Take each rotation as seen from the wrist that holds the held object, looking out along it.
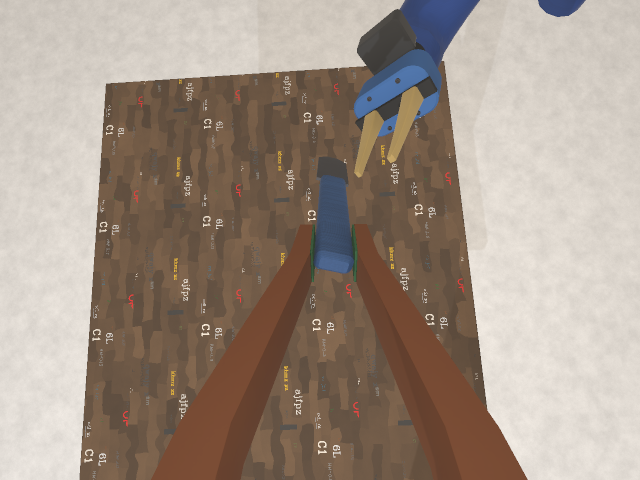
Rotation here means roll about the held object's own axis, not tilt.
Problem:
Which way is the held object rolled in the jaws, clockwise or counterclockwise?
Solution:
Clockwise
